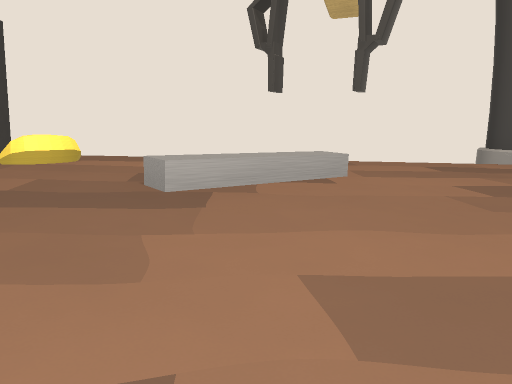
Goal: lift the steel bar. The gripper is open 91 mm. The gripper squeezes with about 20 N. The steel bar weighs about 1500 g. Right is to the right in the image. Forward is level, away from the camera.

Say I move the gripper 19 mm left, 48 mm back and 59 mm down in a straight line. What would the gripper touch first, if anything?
Nothing
